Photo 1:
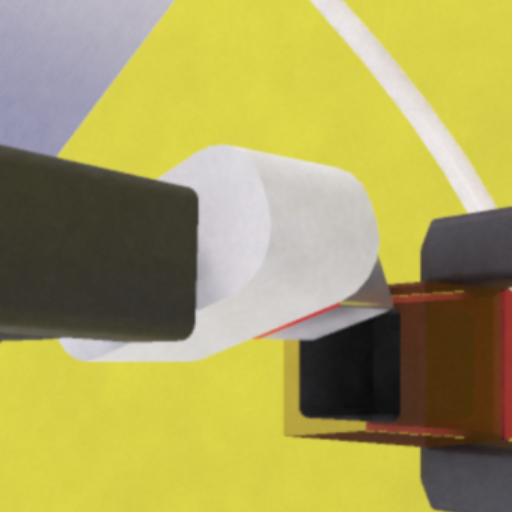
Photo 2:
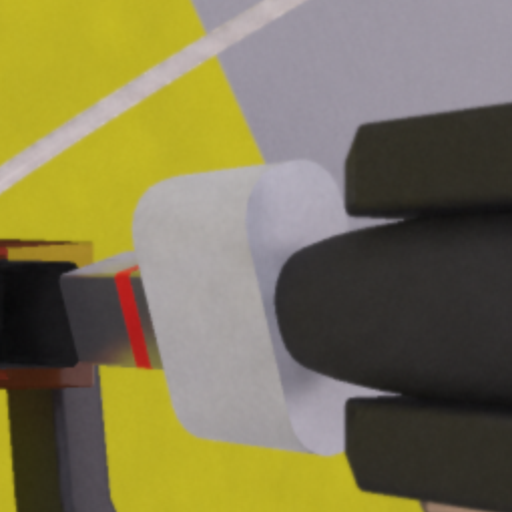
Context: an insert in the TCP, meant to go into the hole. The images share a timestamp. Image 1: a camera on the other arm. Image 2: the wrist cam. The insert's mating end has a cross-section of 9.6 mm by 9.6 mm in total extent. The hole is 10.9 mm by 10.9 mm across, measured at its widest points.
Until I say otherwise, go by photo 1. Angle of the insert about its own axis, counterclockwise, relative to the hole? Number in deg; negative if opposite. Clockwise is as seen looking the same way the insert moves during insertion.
17
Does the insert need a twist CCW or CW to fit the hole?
It needs a 17° twist CW.
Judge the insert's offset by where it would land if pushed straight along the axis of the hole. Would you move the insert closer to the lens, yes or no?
Yes
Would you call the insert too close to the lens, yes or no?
No
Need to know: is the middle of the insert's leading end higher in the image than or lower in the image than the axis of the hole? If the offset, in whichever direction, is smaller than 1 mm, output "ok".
higher
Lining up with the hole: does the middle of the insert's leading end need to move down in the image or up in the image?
down
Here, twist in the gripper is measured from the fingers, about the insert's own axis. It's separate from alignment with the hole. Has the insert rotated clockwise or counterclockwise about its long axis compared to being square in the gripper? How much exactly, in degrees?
counterclockwise, 17°
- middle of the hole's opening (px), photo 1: (346, 364)
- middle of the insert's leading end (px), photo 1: (339, 279)
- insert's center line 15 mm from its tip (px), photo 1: (238, 270)
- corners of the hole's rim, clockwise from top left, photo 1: (298, 311), (400, 305), (400, 423), (298, 417)
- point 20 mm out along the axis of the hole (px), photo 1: (207, 364)
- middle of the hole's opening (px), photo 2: (36, 314)
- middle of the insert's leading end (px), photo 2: (102, 307)
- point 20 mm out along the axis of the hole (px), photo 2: (181, 316)
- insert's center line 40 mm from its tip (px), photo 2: (470, 308)
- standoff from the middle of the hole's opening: 0 mm
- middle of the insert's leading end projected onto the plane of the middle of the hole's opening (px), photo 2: (101, 307)
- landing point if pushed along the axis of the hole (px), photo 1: (339, 279)
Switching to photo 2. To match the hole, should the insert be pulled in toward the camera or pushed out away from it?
Pulled in
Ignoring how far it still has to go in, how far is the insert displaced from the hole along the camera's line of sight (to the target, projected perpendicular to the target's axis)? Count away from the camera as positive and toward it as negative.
+8 mm
